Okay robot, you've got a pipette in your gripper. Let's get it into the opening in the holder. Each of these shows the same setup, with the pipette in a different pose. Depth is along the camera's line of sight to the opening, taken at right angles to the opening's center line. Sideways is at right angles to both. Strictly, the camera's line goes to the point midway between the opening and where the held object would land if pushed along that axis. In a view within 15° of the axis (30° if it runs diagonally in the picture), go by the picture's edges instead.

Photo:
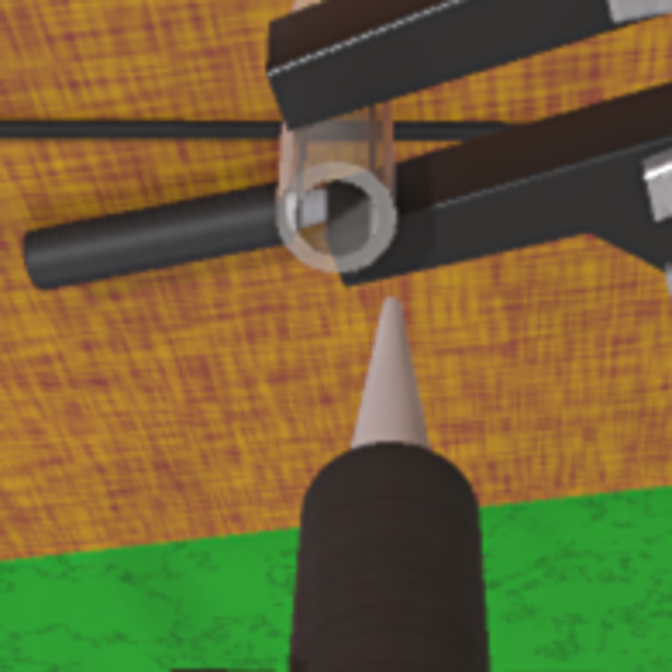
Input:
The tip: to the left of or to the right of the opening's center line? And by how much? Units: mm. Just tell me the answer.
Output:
6 mm right

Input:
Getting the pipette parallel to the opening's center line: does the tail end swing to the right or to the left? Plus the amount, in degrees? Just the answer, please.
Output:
0.9 deg right

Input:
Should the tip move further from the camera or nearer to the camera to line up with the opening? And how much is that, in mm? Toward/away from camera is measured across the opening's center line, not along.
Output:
4 mm further

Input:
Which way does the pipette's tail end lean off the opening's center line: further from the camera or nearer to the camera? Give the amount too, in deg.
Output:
7.1 deg nearer

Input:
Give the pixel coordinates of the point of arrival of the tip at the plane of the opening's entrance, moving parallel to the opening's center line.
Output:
(389, 182)

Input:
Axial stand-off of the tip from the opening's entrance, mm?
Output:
26 mm

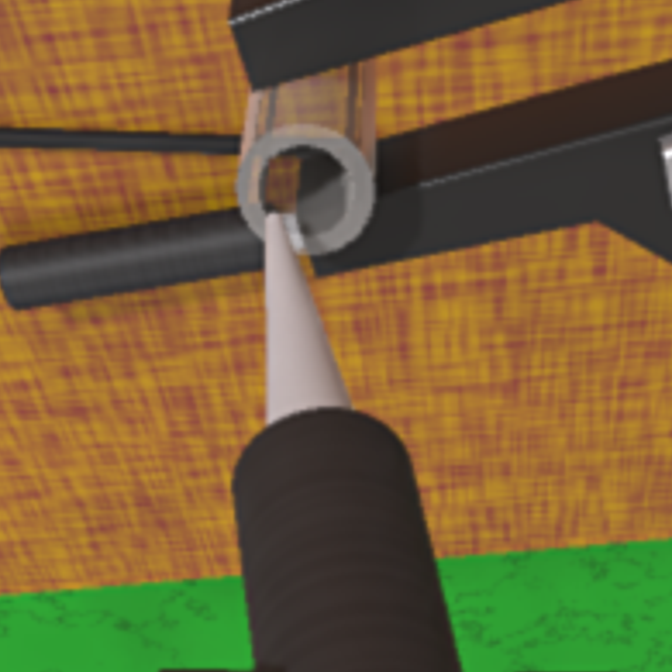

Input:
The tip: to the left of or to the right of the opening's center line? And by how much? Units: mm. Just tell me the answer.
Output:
3 mm left

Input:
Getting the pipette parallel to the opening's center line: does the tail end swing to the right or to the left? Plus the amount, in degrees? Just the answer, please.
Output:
8.5 deg left

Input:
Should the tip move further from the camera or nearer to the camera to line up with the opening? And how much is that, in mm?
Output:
2 mm nearer

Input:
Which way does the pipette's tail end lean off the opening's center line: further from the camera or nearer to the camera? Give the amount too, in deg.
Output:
1.0 deg further

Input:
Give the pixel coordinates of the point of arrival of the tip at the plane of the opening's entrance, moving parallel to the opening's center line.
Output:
(275, 209)

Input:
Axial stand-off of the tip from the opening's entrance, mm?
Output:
3 mm

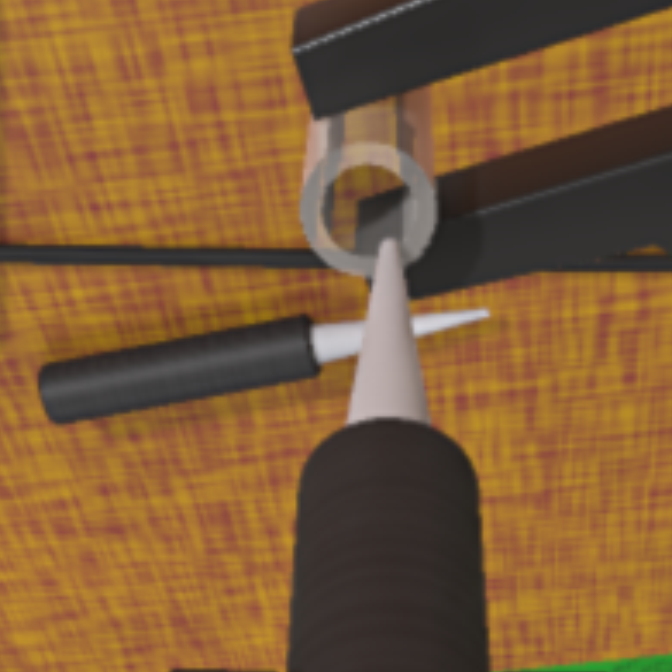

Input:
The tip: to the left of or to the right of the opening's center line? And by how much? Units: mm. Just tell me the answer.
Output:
2 mm right

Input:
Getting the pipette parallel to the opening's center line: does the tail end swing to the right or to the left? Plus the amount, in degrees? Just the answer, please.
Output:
0.3 deg left

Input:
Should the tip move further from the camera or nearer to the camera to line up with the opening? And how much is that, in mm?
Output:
3 mm nearer

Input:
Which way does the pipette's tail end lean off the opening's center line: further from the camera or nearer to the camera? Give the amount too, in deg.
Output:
4.9 deg further

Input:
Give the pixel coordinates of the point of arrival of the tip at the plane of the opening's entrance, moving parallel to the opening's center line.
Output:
(389, 241)

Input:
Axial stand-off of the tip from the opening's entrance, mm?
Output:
2 mm

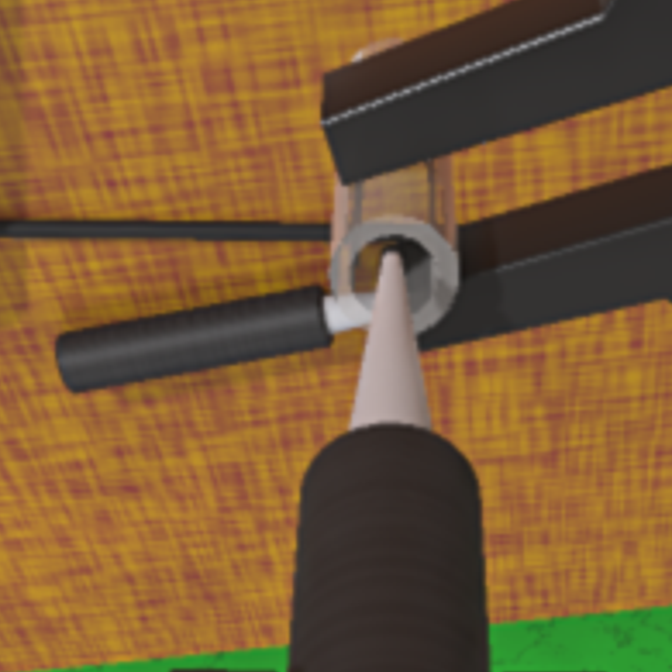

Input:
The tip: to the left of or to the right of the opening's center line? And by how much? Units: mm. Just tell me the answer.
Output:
0 mm

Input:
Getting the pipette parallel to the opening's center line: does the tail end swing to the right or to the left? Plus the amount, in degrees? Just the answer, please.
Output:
0.0 deg

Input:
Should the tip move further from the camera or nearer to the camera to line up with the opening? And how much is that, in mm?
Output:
5 mm further

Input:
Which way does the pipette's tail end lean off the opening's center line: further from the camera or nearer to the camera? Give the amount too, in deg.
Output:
0.8 deg further

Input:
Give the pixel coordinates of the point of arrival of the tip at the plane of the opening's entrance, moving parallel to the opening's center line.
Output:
(392, 231)

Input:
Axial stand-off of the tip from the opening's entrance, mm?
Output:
7 mm

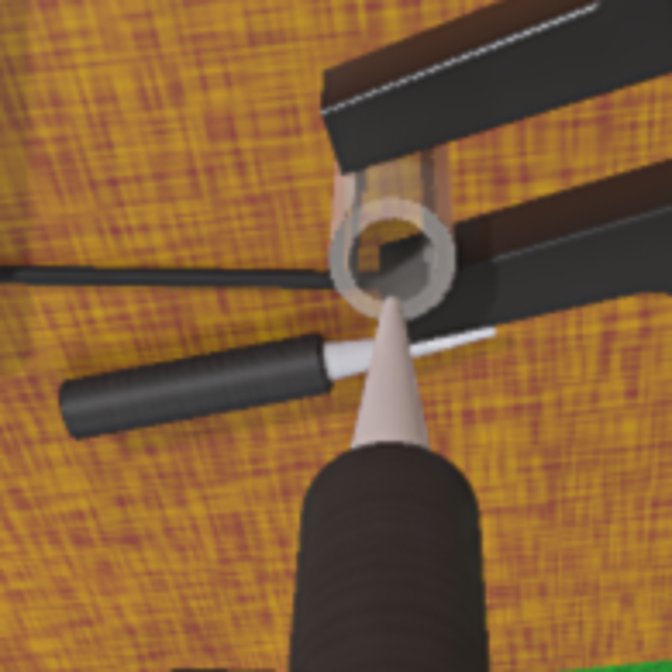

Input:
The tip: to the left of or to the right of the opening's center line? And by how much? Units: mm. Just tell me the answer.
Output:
0 mm

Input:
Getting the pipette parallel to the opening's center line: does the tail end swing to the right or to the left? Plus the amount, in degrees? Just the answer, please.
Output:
0.0 deg

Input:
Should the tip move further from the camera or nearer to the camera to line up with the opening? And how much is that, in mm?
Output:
0 mm

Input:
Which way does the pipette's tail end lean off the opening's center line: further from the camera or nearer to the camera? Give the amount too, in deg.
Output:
0.0 deg

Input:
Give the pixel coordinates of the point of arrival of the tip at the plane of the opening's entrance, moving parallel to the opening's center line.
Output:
(392, 260)

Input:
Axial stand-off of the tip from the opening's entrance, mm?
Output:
11 mm

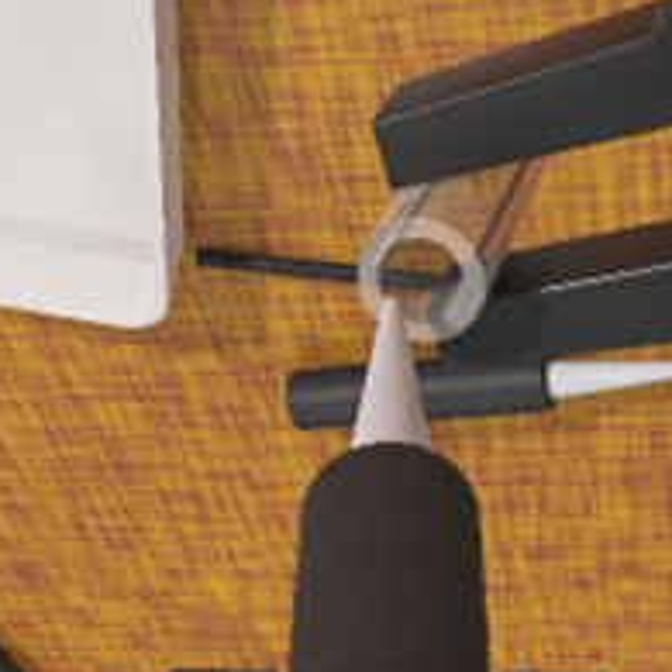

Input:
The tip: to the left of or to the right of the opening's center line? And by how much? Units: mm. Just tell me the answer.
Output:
1 mm left

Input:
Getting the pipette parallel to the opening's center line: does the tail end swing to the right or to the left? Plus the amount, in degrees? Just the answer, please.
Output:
12.0 deg left

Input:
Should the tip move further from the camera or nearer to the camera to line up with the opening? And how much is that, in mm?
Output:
1 mm nearer

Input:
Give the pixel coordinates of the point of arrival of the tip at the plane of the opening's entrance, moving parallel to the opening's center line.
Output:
(406, 280)

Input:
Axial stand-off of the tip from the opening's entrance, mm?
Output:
6 mm

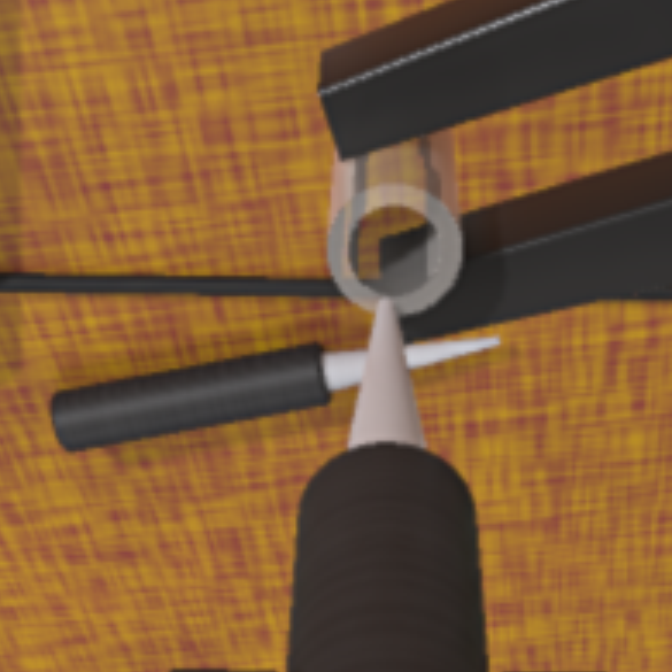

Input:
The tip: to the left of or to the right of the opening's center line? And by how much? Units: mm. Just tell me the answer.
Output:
1 mm left

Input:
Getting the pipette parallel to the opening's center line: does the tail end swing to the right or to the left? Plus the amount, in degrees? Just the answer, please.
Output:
0.4 deg left

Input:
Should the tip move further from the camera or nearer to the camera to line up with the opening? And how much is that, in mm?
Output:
6 mm nearer

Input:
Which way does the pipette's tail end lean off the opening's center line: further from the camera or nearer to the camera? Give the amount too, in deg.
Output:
0.5 deg further

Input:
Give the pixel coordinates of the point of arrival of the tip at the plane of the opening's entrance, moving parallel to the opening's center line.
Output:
(386, 305)

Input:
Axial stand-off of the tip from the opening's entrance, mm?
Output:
0 mm

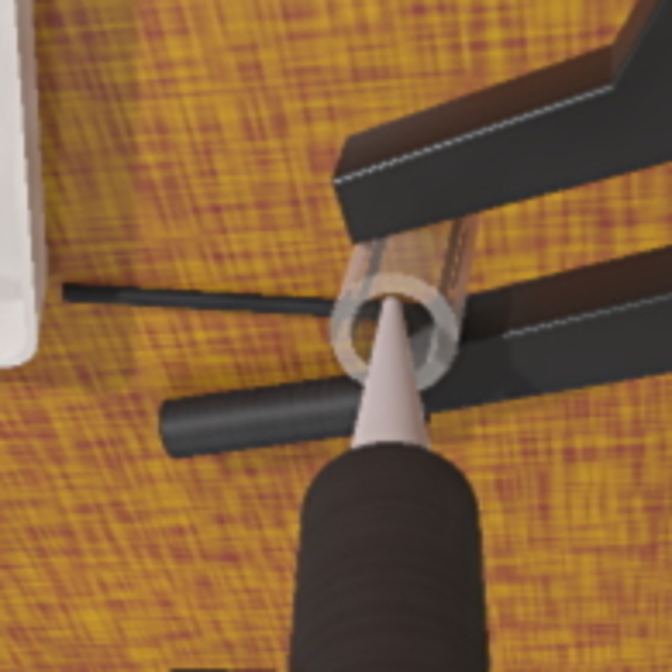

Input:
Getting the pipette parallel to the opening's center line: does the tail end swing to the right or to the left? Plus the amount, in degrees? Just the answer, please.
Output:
6.0 deg left

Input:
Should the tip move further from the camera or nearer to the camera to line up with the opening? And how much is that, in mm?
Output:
5 mm further

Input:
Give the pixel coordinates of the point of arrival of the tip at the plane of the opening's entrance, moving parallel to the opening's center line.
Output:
(395, 290)

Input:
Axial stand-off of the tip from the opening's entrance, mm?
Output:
4 mm
